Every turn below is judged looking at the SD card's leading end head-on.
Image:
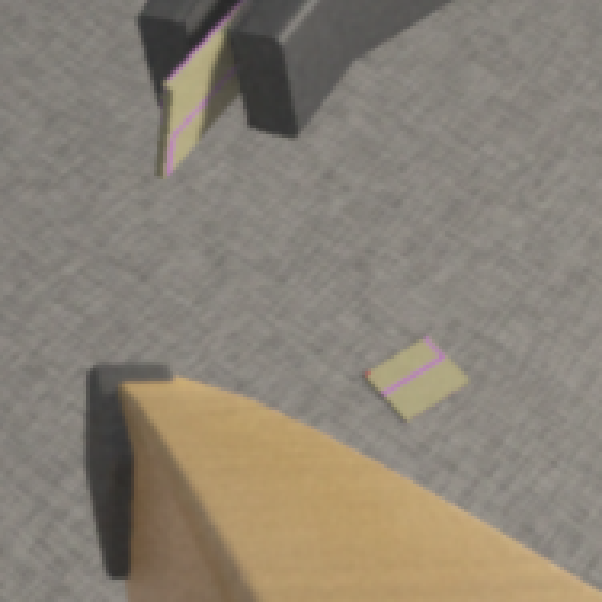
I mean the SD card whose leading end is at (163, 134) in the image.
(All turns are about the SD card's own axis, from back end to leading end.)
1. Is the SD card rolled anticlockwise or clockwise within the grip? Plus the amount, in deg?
Clockwise, 17 degrees

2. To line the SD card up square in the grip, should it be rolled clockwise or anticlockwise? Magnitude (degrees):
Anticlockwise, 17 degrees

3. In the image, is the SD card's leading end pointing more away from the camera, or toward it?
Toward
